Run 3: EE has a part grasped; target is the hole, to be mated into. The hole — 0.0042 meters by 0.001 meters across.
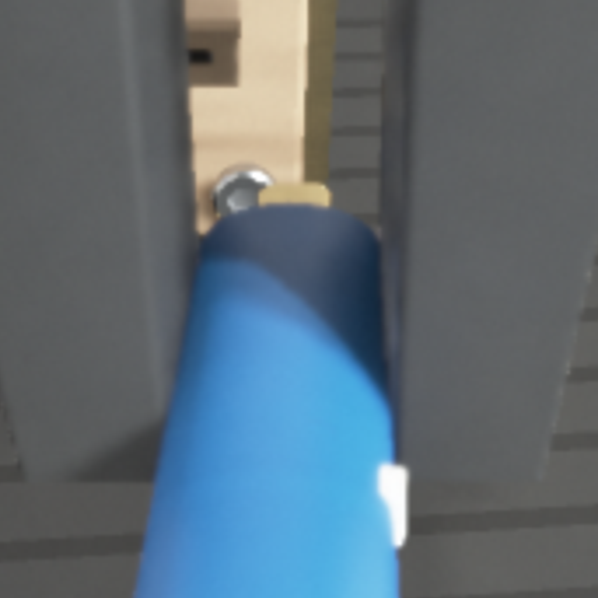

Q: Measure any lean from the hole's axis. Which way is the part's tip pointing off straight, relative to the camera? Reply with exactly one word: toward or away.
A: away
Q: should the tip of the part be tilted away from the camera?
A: no
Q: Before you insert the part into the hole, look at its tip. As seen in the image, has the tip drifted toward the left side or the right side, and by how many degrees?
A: The right side, 5 degrees
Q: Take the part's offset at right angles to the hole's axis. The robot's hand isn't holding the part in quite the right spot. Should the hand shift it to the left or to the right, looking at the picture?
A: It should shift it to the left.
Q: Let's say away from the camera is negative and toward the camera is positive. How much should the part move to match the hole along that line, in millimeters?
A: +3.4 mm
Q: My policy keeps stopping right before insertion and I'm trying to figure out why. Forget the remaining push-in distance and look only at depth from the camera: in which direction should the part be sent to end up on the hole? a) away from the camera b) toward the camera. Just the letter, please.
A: b
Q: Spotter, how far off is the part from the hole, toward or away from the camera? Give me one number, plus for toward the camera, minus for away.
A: -3.4 mm
